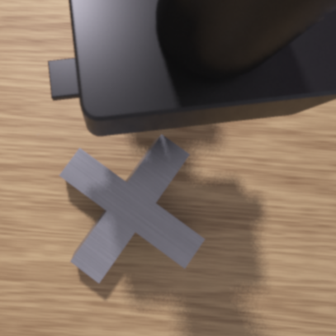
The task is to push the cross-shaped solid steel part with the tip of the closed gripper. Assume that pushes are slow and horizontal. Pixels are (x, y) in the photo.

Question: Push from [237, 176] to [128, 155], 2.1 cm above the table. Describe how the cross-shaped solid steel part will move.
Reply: It slides, and turns counterclockwise by about 35° (seen from above).

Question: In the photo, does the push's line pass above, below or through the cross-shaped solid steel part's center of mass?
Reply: Above it
